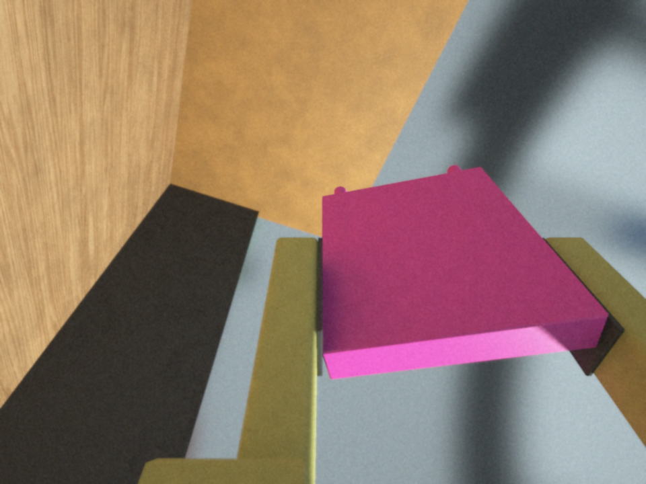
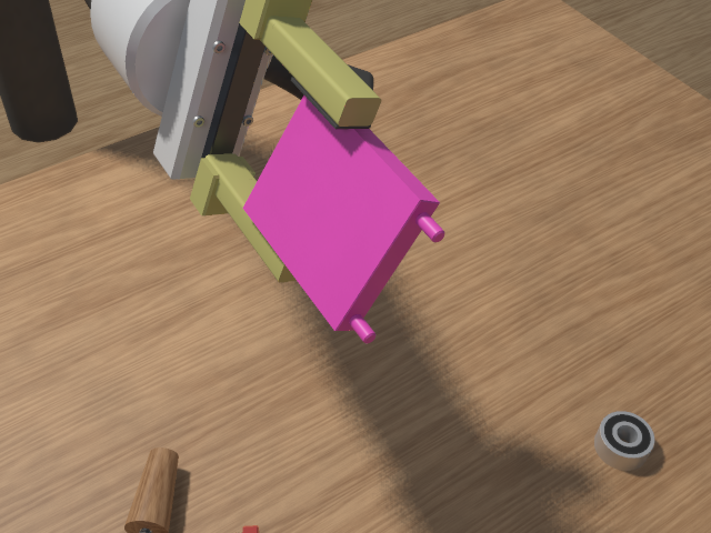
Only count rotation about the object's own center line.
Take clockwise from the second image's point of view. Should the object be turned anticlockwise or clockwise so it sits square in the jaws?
anticlockwise

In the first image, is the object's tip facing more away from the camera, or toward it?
away

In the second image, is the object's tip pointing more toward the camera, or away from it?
toward
